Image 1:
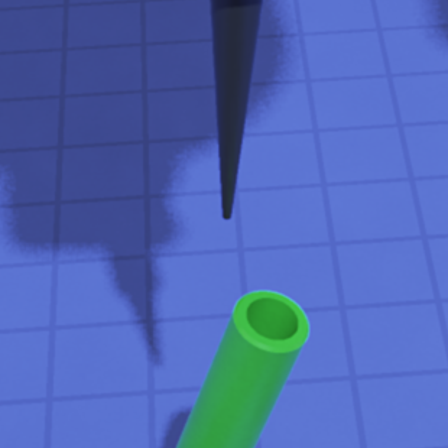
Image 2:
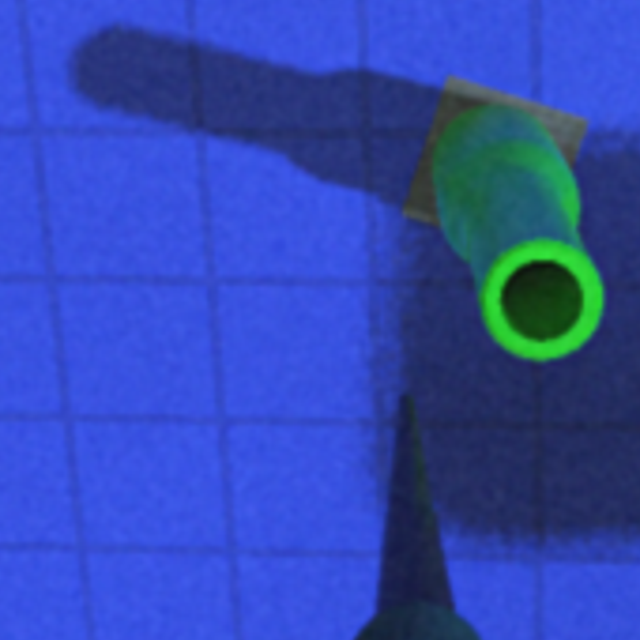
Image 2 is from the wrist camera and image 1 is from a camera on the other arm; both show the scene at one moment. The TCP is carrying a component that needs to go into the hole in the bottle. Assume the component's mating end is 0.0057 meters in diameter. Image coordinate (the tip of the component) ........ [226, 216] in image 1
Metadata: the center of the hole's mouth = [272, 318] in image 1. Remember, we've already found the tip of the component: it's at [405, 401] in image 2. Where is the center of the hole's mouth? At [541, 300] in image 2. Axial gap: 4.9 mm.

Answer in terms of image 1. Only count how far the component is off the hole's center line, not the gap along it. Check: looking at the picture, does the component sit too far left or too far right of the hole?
Too far left

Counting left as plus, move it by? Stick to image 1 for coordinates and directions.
-9.3 mm

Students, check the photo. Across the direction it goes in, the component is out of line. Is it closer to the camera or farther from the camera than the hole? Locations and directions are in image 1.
Farther

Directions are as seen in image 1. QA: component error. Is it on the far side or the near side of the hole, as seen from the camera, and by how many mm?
Far side, 7.6 mm

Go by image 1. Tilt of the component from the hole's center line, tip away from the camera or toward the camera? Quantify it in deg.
5° away

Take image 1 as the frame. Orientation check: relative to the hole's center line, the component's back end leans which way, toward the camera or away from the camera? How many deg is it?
5° toward

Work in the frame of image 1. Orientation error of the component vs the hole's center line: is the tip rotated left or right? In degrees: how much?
12° right

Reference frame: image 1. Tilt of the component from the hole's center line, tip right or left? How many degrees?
12° right
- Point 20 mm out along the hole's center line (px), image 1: [326, 199]
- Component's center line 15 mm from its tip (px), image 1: [231, 120]
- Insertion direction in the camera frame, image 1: [-0.28, 0.64, 0.71]
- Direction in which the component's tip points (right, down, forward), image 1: [-0.06, 0.66, 0.75]
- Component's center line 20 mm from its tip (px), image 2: [411, 537]
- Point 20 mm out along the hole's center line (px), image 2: [561, 357]
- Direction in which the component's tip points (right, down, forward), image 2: [-0.01, -0.43, 0.90]
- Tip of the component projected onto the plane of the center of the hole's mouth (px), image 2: [404, 386]
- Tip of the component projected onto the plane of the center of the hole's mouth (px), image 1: [216, 244]
